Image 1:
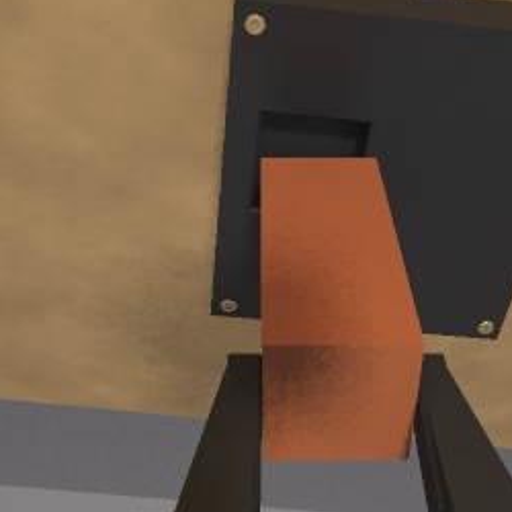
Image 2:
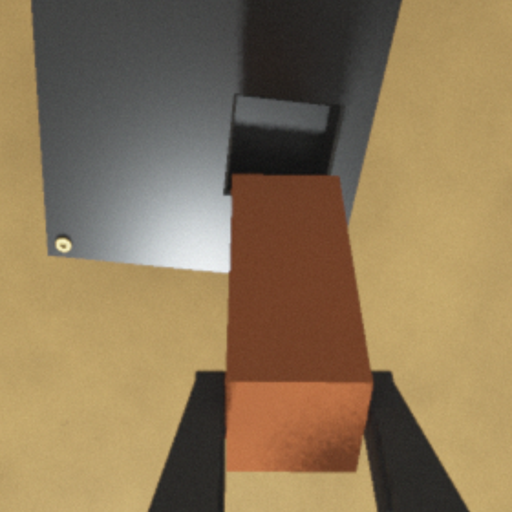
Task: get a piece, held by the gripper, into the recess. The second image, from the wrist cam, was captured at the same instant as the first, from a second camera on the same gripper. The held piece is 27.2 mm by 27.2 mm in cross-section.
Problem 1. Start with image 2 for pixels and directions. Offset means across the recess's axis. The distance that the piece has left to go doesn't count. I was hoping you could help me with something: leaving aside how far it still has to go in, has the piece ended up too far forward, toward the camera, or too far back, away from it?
back
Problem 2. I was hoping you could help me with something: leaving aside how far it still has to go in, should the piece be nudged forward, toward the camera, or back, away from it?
forward
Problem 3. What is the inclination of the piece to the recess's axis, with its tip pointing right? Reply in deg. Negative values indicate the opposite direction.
1
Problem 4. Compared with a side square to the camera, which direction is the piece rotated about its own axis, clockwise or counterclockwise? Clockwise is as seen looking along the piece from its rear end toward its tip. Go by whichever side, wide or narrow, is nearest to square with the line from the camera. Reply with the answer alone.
Clockwise
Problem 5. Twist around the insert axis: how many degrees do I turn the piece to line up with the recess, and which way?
6°, clockwise
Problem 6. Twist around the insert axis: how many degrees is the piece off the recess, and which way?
6°, counterclockwise
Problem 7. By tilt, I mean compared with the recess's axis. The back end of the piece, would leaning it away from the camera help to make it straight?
No
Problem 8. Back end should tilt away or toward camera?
toward
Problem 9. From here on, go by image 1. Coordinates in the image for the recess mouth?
[309, 168]
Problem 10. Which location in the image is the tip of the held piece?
[317, 208]
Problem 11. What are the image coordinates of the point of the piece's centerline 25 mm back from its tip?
[323, 262]
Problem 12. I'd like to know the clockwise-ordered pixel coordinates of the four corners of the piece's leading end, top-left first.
[261, 157], [376, 157], [368, 255], [262, 256]
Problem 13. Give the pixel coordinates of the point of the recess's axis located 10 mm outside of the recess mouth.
[311, 187]
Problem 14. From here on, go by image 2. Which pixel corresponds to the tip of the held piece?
[283, 220]
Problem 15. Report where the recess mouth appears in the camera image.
[281, 152]
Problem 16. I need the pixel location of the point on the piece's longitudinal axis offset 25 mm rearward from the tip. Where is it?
[286, 278]
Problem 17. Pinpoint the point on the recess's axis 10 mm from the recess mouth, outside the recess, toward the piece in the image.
[283, 167]
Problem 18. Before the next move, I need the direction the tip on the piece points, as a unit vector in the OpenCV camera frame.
[0.01, -0.70, 0.71]
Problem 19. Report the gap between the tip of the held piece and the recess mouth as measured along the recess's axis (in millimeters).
30
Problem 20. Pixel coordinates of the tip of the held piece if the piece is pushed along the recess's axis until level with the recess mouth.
[278, 169]
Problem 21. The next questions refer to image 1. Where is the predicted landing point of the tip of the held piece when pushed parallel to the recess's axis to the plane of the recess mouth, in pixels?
[312, 151]
